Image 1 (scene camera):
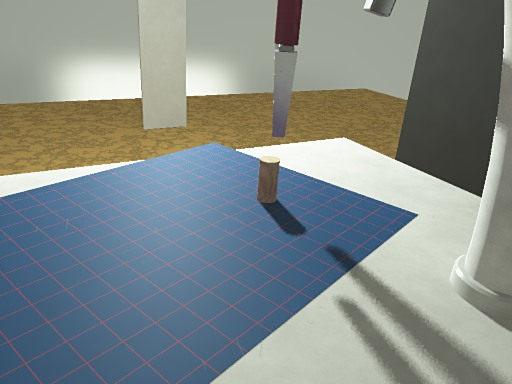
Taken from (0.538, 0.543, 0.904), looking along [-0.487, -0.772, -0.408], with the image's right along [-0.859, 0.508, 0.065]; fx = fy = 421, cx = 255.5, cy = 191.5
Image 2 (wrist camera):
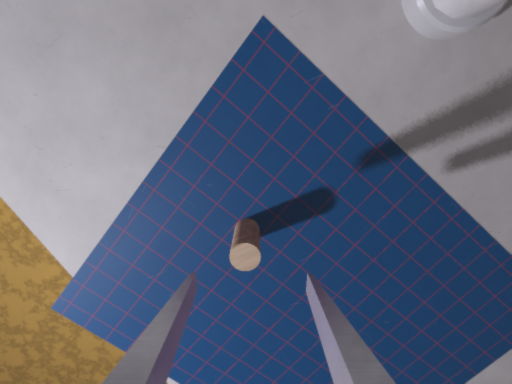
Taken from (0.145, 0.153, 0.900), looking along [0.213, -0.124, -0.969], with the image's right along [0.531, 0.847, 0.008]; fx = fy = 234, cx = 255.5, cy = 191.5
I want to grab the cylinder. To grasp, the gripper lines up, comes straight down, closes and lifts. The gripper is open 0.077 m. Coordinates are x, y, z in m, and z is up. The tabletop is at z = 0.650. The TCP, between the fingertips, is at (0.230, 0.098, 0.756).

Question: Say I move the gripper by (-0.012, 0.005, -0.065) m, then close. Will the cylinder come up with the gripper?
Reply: No.

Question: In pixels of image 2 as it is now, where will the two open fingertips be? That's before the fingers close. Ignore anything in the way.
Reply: (209, 227) and (290, 228)

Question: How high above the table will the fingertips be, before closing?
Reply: 0.042 m
